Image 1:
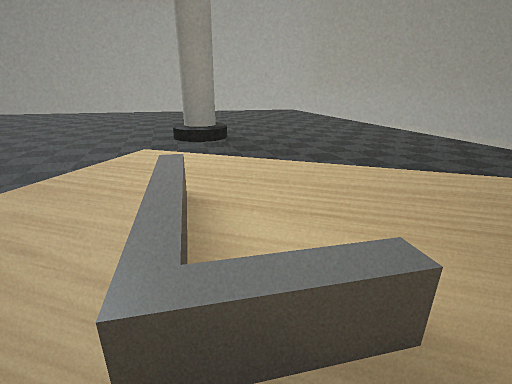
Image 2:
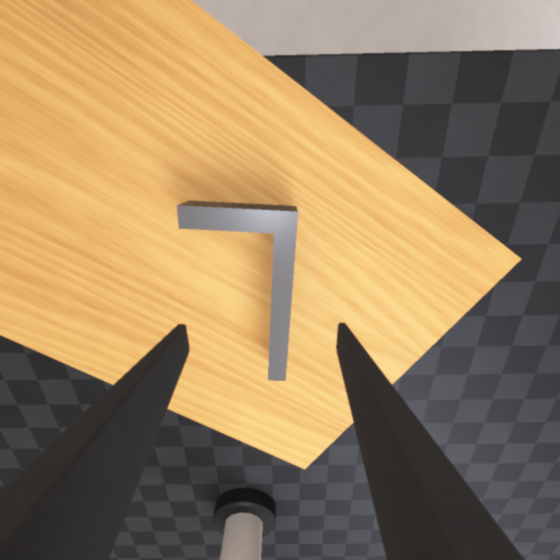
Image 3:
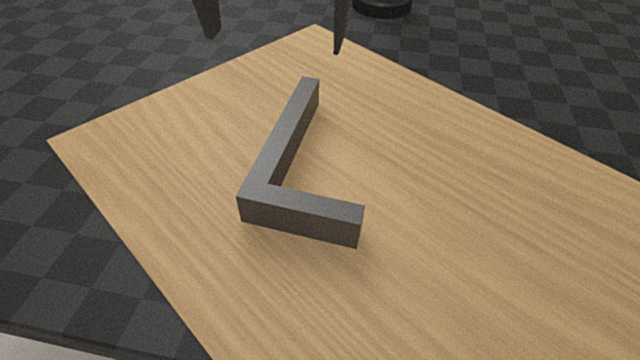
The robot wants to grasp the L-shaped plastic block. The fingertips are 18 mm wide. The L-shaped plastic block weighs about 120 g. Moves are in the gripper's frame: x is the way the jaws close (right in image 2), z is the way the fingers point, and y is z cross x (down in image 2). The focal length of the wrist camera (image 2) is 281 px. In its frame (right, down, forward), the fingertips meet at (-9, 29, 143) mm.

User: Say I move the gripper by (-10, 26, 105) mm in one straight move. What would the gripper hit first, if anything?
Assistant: Nothing

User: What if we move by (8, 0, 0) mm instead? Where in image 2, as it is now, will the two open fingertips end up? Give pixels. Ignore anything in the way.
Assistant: (203, 336) and (352, 335)

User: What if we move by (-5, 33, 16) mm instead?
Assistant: (195, 367) and (320, 366)

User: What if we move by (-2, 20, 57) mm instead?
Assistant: (213, 314) and (317, 314)

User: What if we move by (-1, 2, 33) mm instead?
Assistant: (203, 310) and (325, 309)
